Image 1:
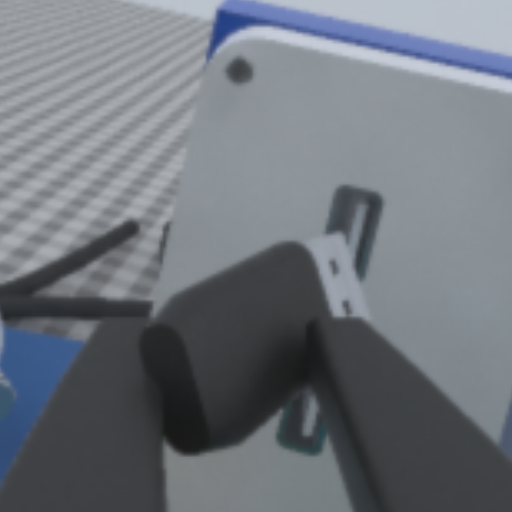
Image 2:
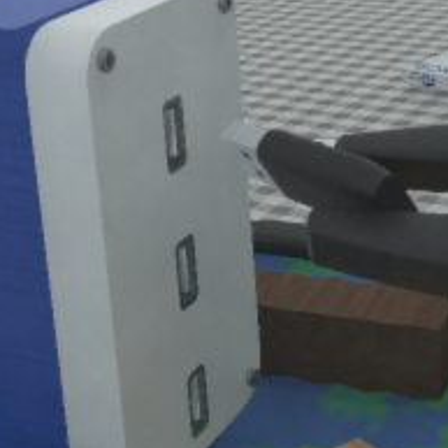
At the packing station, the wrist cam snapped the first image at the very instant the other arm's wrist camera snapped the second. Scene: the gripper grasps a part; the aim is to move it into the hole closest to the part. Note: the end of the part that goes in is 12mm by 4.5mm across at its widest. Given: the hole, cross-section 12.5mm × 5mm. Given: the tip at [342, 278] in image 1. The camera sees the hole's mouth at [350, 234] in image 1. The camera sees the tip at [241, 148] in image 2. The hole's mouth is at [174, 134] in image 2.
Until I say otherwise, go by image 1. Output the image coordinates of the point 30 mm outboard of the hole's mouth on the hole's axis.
[358, 324]

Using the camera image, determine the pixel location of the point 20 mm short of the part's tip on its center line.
[274, 323]

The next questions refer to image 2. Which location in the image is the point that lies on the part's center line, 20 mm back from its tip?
[311, 174]

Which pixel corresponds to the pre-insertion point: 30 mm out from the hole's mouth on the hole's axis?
[314, 149]

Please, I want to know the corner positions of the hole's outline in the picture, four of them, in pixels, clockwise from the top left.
[165, 107], [178, 100], [183, 160], [170, 168]

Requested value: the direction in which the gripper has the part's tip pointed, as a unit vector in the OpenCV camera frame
[-0.62, -0.17, 0.76]

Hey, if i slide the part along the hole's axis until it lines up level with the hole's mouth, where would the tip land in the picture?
[171, 140]

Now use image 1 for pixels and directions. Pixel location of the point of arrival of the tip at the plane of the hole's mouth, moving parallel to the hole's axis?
[339, 237]

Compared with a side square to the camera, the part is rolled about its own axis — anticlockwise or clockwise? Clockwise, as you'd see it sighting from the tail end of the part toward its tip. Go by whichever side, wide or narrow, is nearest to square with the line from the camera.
Clockwise

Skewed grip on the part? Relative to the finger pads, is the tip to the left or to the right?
Right

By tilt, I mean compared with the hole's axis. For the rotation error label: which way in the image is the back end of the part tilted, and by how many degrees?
Left, 23.6°

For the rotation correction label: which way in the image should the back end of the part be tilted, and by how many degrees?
Right, 23.6°

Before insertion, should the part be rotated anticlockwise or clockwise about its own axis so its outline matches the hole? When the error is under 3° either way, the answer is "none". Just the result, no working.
Clockwise

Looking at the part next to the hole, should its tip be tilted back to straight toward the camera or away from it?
Its tip should be tilted back toward the camera.

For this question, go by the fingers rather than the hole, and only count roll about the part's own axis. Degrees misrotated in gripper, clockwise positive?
-20.3°

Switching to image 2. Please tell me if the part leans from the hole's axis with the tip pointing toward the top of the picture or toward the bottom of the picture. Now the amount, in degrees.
9.0° up

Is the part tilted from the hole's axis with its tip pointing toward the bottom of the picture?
No
